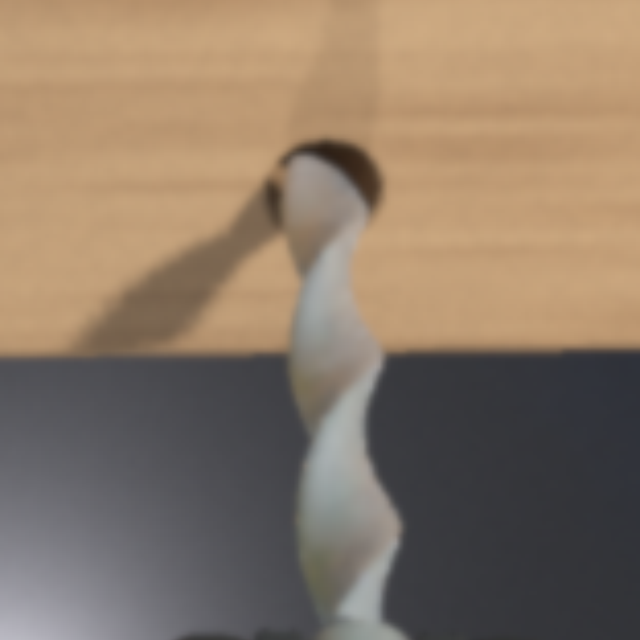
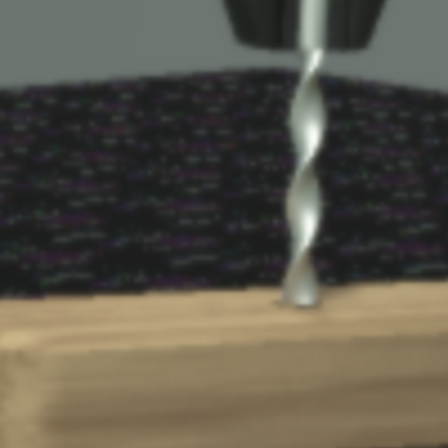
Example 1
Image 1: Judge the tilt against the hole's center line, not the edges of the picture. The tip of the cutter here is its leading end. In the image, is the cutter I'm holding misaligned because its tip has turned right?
Yes
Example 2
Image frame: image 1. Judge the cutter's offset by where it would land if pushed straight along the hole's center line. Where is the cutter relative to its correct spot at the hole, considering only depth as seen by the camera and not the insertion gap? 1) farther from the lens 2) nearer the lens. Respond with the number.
2
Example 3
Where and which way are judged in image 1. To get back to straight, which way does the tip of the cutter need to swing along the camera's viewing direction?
Away from the camera
